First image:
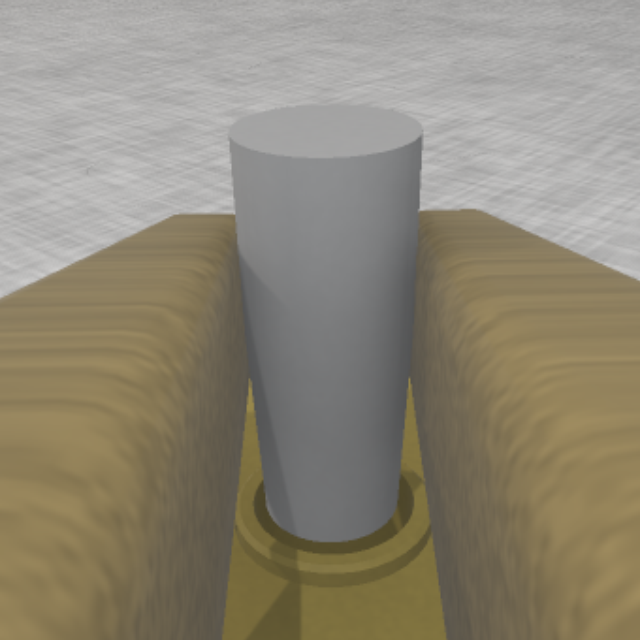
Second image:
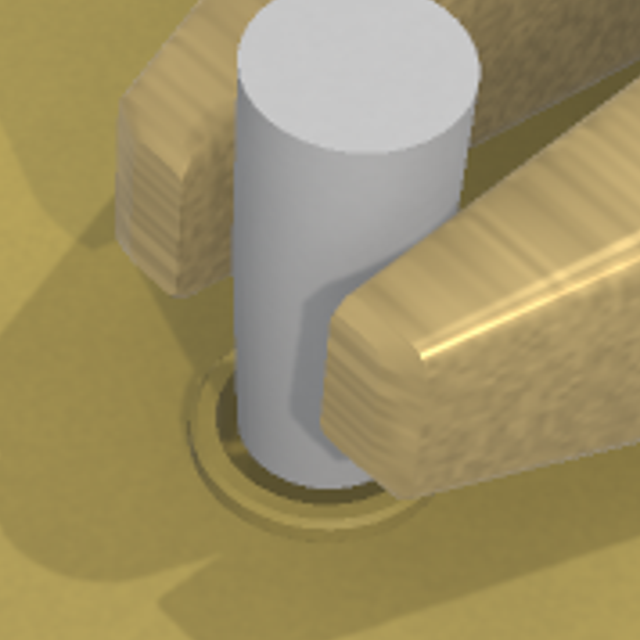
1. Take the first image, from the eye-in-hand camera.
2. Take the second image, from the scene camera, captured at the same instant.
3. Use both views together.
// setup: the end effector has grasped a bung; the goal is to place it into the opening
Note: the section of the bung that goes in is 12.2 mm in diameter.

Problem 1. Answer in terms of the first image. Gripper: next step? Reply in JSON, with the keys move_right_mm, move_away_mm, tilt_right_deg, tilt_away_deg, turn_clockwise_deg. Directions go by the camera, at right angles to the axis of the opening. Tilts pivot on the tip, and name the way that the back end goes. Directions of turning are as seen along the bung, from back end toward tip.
{"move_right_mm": 0.1, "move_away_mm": 0.0, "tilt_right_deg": 0, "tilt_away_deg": 0, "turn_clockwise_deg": 0}
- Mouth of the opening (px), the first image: (333, 499)
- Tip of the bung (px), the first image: (331, 497)
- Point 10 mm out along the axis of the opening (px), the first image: (332, 389)
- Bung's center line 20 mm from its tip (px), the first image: (328, 265)
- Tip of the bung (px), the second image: (324, 419)
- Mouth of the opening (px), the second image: (322, 419)
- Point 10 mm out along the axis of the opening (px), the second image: (333, 309)
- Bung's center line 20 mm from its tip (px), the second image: (346, 190)
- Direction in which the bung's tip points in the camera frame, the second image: [-0.07, 0.70, 0.71]
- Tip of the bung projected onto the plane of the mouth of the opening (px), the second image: (324, 421)
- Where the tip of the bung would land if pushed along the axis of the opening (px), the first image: (331, 499)
